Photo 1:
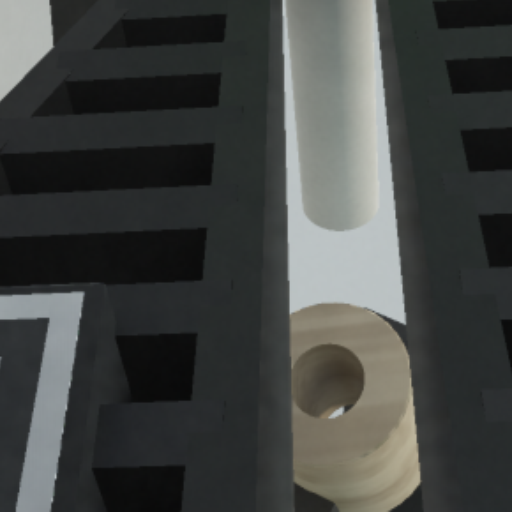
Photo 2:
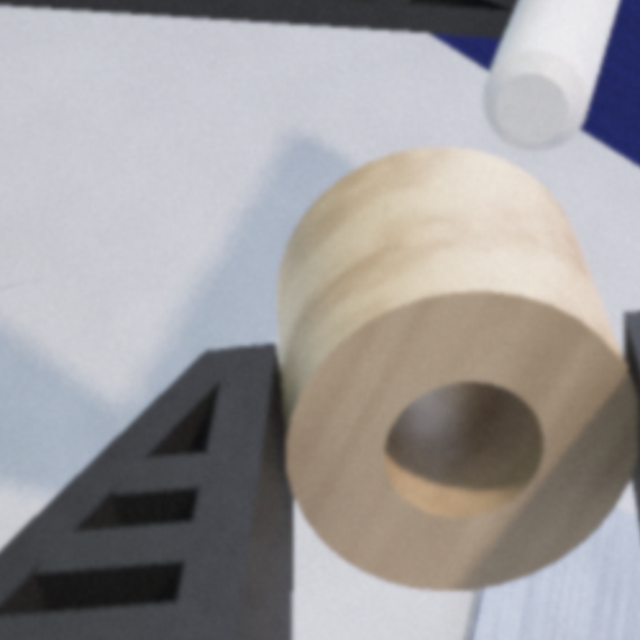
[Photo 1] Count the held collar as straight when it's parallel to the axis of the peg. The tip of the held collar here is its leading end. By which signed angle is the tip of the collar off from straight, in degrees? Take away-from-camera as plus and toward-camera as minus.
-14.2°
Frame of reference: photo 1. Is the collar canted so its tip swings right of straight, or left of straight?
Left
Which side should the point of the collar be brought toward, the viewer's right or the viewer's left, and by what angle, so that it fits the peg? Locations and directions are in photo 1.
The viewer's right, 9.3°
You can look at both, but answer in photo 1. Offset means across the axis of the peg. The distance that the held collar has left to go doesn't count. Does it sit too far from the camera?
No.
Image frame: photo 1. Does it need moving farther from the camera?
Yes.
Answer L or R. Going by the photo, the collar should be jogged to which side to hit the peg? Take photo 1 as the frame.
R
